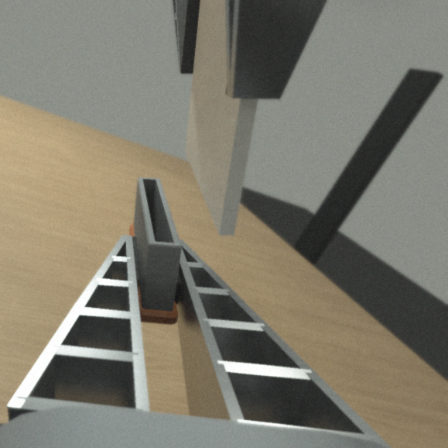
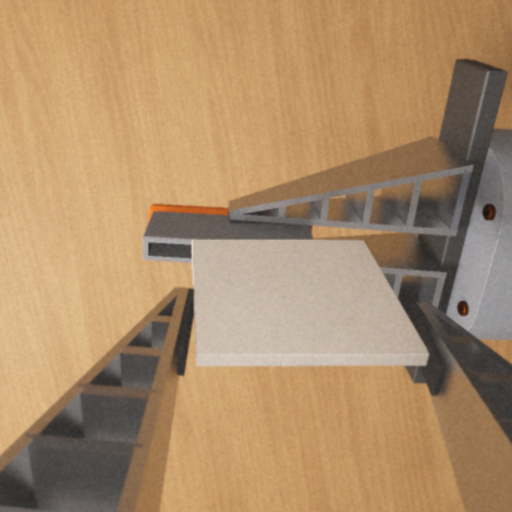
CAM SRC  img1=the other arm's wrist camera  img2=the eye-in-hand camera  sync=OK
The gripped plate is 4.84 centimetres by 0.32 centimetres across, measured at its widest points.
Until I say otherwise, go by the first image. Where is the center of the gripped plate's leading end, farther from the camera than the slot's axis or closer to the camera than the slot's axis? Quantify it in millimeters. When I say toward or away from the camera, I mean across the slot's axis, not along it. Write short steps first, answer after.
The first image: leading end at (204, 186), slot at (155, 204)
The second image: leading end at (277, 244), slot at (227, 253)
Let g be the gap along the axis, d the offset away from the first image's camera, and s the offset to the right in the first image
s ≈ 13.2 mm
In the first image it looks 6.6 mm out along the axis: 0.93 g + 0.38 d - 0.02 s = 6.6
In the second image it looks 13.9 mm across the axis (right is positive): -0.99 d + 0.16 s = 13.9
Solving: g = 12.2 mm, d = -11.9 mm
Final answer: Closer, 11.9 mm
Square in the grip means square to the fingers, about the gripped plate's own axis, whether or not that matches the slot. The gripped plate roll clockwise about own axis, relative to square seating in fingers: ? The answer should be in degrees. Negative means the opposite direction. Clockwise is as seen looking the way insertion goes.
0
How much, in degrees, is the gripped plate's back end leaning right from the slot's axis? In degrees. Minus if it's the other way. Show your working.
Leading end at (204, 186)
30 mm back along its center line: (218, 74)
If it were straight, that would be at (221, 72)
The difference has a component of 3.7 px left
At about 4.33 px/mm, that's 3.7 / 4.33 = 0.9 mm
Its back end leans asin(0.9 / 30) = 2° that way, so its leading end points right
Final answer: -2
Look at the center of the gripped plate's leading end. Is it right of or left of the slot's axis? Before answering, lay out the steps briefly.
Leading end at (204, 186), slot at (155, 204)
Gap along the axis ≈ 12.4 mm
Pushed straight in, it lands at (198, 226)
Its miss has a component of 45.2 px right
Scale that way ≈ 3.42 px/mm
Offset = 45.2 / 3.42 = 13.2 mm
Final answer: Right
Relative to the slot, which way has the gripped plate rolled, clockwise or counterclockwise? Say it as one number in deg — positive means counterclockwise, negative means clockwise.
0
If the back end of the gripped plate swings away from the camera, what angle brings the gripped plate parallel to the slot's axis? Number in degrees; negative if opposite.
+7
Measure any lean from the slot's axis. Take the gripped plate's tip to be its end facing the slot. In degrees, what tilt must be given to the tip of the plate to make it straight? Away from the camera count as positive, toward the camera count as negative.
-7°
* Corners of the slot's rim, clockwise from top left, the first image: (142, 178), (155, 179), (174, 242), (154, 241)
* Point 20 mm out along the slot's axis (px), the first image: (162, 144)
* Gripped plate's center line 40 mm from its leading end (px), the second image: (305, 337)
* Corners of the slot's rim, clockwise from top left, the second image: (147, 242), (308, 251), (307, 265), (148, 255)
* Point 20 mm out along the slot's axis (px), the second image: (224, 287)
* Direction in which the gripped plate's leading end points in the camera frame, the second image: [-0.02, -0.48, 0.88]
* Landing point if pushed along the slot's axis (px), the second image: (275, 225)
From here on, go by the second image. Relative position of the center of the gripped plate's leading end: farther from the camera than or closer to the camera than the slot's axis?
Closer
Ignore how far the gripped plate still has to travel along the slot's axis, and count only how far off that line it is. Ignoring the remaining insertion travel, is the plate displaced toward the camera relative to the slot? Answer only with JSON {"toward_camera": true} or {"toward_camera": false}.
{"toward_camera": true}
